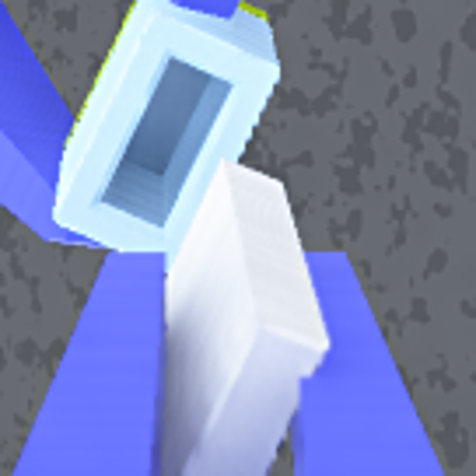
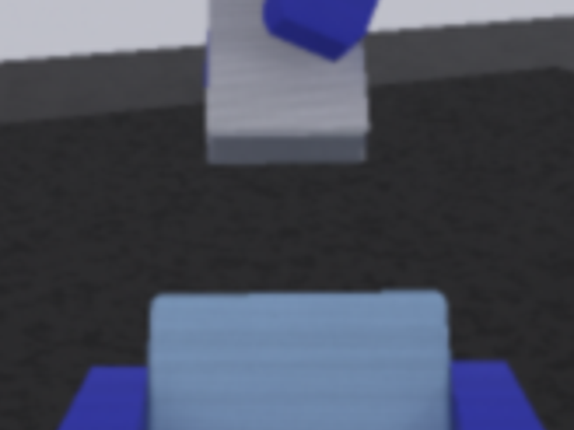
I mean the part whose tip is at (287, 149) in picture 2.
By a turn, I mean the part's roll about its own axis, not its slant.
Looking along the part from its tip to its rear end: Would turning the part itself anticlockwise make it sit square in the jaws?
no
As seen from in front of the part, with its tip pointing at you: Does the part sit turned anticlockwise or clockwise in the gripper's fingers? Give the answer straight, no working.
anticlockwise
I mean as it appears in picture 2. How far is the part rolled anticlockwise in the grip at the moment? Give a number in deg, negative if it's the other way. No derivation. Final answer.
25
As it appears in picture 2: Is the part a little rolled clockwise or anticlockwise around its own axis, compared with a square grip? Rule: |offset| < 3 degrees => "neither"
anticlockwise
